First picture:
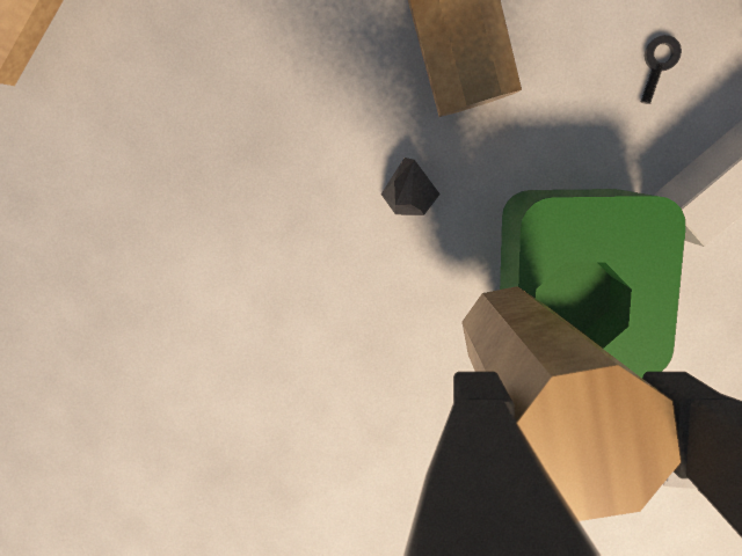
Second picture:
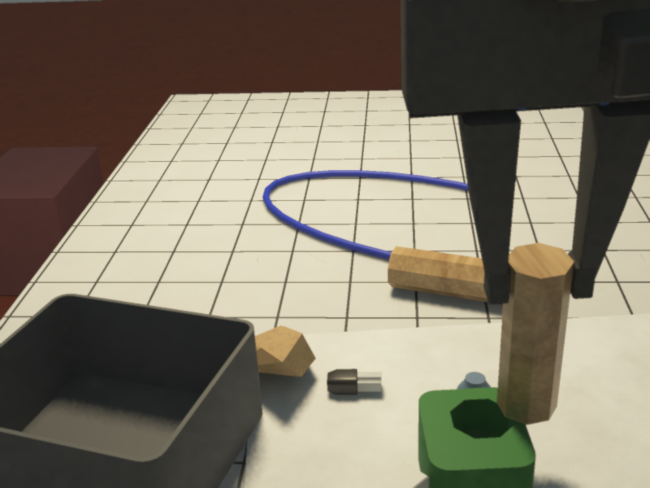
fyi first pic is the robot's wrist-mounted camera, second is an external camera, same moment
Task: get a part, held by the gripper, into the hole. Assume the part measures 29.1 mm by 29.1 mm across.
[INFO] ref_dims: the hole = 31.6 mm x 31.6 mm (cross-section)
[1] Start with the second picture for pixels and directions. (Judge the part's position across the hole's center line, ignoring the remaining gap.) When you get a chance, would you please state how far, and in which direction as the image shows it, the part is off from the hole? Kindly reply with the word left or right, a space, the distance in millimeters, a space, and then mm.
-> right 22.6 mm
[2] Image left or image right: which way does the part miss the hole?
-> Image right
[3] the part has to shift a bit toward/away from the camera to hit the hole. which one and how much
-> toward, 13.7 mm
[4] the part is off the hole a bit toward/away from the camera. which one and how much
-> away, 13.7 mm
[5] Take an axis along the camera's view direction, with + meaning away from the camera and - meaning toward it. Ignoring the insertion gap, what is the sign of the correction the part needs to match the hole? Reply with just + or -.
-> -
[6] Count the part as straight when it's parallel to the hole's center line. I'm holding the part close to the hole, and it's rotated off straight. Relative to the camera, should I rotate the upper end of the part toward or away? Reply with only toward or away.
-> away
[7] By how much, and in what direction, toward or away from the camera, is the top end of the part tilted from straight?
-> 4° toward the camera
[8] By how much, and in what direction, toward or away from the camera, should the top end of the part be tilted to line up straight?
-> 4° away from the camera
